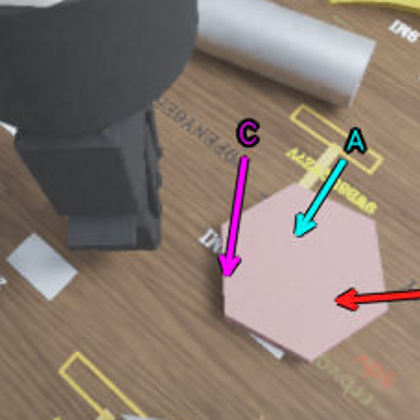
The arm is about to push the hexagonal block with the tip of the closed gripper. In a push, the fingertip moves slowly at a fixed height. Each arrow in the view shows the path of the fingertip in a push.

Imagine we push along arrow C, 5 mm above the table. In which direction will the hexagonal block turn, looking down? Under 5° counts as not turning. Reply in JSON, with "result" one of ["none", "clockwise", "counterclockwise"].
{"result": "counterclockwise"}

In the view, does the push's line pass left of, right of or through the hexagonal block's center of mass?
Left of it

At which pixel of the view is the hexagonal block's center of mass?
(300, 269)

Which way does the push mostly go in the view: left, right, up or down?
down
